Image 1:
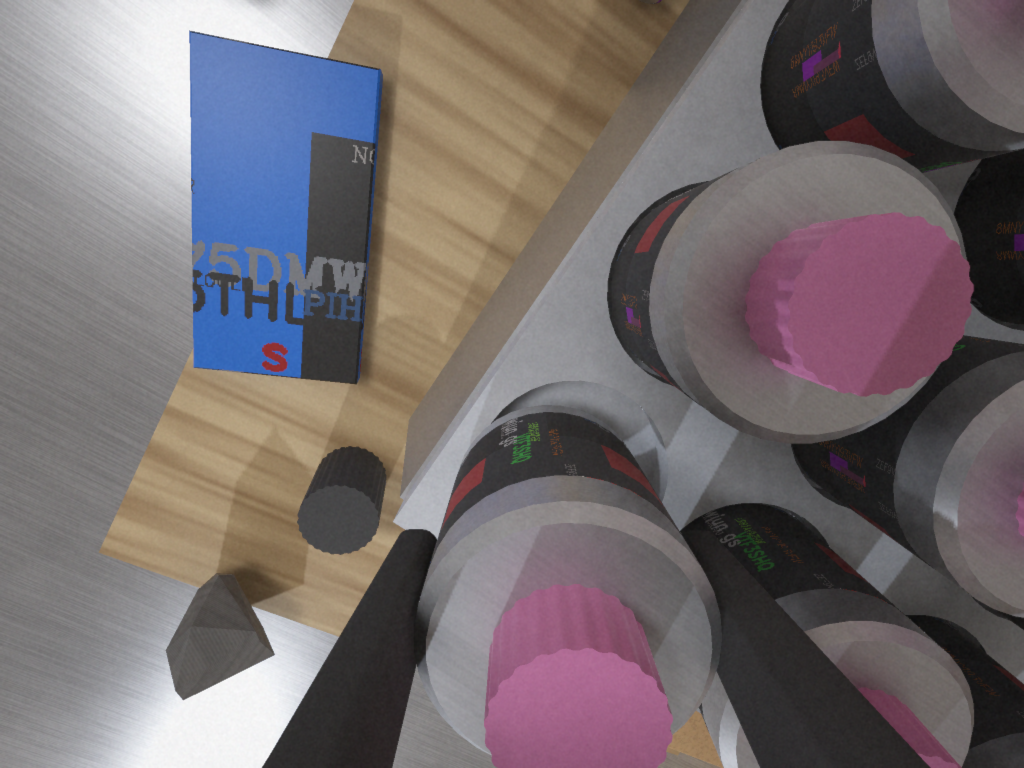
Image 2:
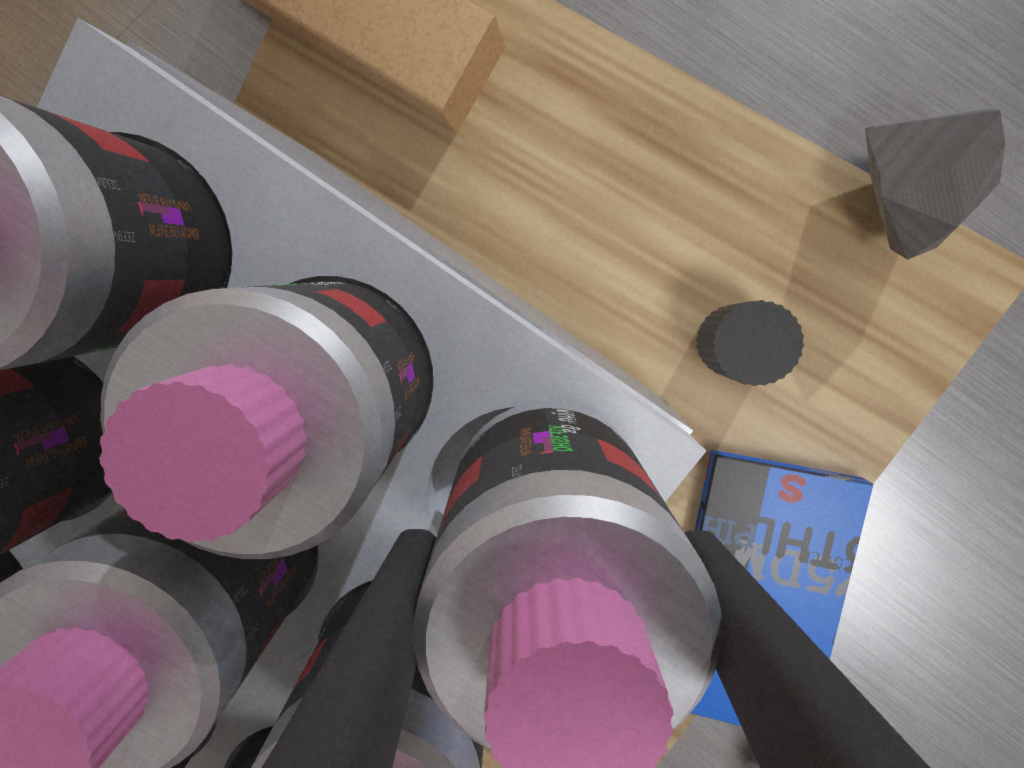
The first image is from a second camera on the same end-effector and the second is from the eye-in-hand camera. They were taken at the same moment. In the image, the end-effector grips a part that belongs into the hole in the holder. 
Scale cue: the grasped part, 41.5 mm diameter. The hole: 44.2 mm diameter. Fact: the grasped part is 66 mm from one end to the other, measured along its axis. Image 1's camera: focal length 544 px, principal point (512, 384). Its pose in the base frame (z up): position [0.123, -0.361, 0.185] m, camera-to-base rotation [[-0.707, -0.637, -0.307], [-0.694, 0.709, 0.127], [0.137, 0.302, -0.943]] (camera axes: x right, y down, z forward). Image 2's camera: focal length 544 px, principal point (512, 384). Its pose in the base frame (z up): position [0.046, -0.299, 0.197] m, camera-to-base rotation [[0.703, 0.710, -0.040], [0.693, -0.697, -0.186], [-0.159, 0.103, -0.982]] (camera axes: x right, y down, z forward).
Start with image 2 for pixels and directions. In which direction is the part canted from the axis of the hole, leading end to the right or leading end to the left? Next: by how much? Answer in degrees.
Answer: 0°
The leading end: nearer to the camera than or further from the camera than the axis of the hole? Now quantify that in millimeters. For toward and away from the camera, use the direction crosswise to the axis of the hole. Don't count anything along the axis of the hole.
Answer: Nearer, 3.0 mm
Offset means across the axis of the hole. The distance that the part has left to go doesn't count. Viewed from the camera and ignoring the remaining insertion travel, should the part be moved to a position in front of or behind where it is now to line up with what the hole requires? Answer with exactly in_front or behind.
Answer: behind
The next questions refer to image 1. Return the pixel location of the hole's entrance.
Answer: (571, 474)
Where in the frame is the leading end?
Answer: (547, 490)
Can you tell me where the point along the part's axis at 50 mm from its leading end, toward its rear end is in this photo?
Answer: (565, 634)
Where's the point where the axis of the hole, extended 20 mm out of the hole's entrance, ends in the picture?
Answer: (581, 513)
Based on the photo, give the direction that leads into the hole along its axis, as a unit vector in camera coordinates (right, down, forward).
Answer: [0.01, -0.21, 0.98]
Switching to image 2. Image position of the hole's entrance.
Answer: (522, 498)
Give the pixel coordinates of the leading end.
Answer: (547, 487)
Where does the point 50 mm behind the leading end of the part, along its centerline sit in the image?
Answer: (565, 629)
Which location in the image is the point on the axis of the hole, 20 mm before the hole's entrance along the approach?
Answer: (523, 541)
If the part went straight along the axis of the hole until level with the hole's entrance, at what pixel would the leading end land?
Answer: (546, 485)
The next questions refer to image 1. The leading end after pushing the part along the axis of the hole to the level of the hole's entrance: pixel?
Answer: (546, 488)
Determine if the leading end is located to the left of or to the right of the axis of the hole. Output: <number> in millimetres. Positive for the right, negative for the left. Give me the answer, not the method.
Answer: -6.2
